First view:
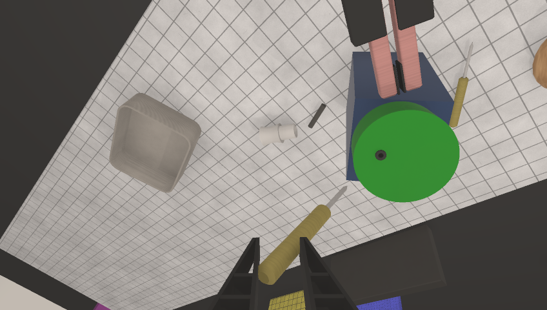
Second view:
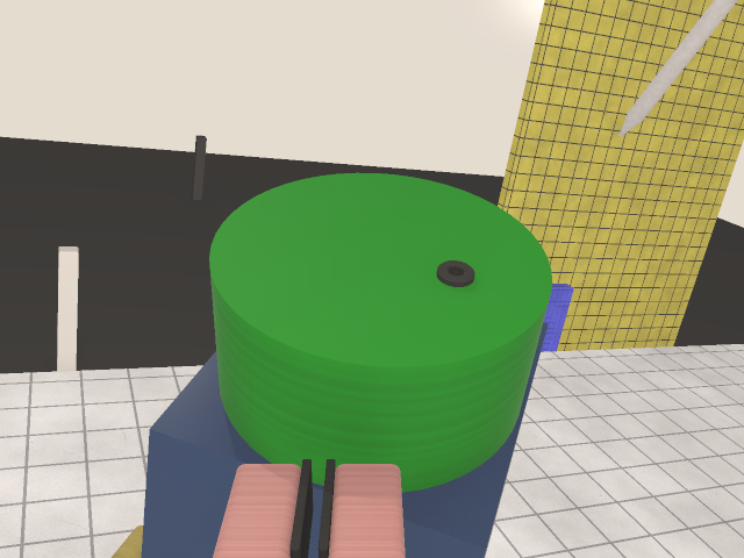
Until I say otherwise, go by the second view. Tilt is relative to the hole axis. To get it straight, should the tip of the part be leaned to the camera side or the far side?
Lean it 1.8° to the camera side.
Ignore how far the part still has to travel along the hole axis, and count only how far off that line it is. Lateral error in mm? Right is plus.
25.4 mm
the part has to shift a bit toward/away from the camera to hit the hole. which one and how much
toward, 11.4 mm
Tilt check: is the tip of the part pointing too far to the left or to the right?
left
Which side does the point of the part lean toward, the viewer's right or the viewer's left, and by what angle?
The viewer's left, 21.0°
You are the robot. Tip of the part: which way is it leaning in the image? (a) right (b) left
b
